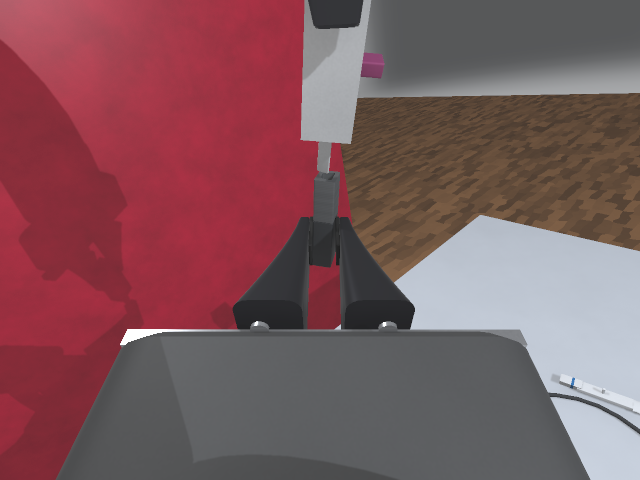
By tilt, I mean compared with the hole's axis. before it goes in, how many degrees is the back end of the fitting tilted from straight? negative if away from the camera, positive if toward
+15°
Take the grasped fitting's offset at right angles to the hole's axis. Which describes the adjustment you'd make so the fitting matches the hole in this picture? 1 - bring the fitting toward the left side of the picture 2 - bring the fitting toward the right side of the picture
2
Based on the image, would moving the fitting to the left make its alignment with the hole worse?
Yes
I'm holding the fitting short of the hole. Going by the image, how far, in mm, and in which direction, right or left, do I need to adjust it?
2 mm, right
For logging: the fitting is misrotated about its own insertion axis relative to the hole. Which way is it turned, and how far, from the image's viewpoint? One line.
counterclockwise 12 degrees
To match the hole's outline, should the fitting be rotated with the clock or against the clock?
with
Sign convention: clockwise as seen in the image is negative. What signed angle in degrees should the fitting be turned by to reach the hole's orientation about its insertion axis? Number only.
-12
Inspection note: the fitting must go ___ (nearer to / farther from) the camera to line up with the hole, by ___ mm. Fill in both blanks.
Farther from, 2 mm
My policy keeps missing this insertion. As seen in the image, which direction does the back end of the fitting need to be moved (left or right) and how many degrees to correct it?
Left, 3 degrees
